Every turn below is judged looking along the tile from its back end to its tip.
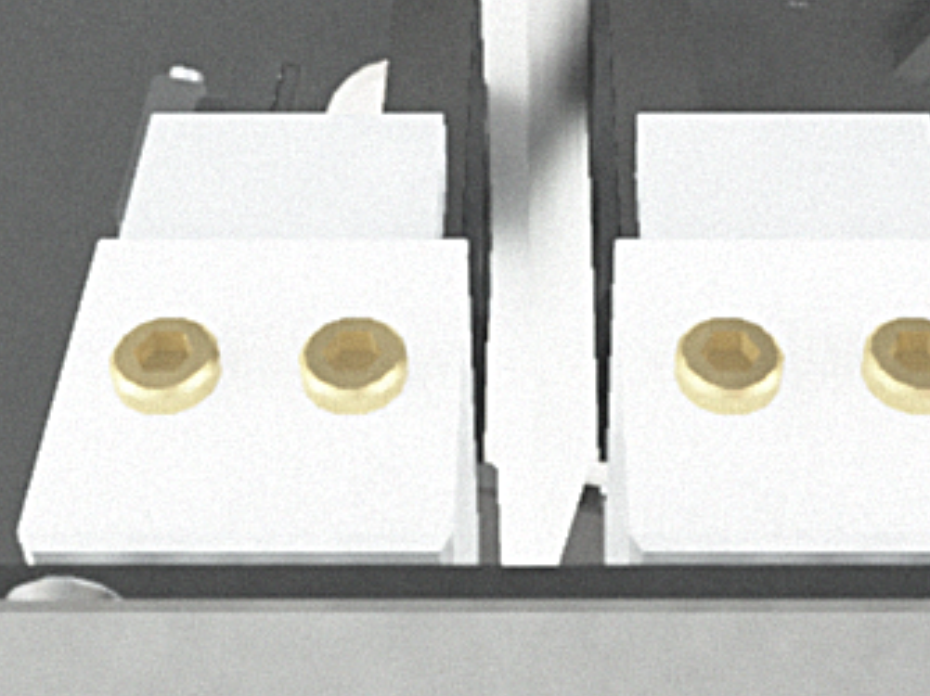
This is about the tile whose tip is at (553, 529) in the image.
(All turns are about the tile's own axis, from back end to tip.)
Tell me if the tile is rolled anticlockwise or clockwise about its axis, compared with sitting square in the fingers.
clockwise
